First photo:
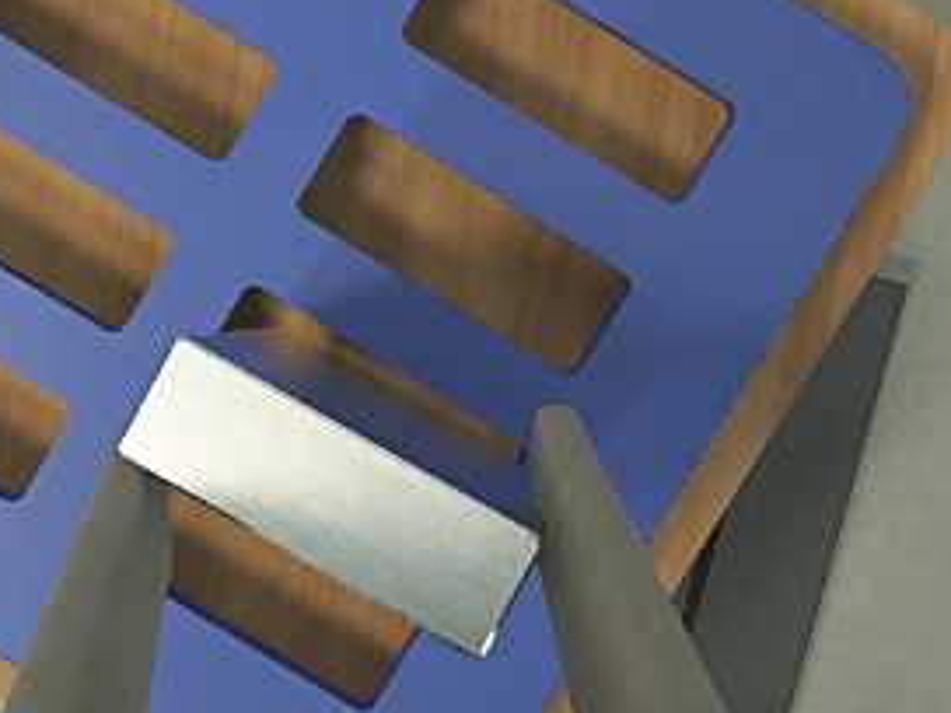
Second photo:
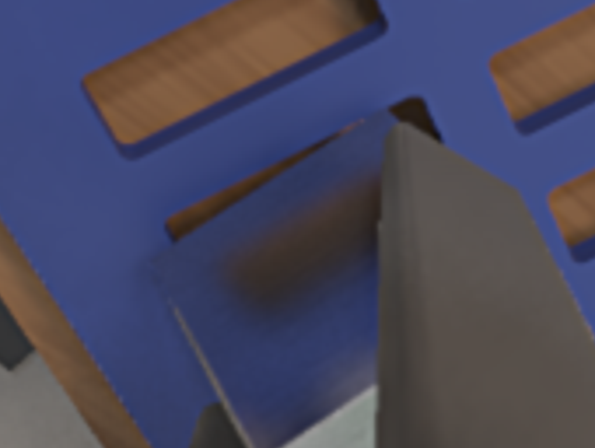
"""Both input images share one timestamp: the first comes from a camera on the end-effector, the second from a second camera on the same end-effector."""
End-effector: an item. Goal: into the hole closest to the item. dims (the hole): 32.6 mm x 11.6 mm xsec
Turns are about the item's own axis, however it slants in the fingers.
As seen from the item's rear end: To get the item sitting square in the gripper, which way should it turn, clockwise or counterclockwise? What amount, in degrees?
counterclockwise, 31°
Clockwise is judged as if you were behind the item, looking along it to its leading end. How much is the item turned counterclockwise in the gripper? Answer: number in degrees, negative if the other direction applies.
-31
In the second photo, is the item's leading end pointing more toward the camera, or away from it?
away
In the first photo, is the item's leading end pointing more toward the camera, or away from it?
away
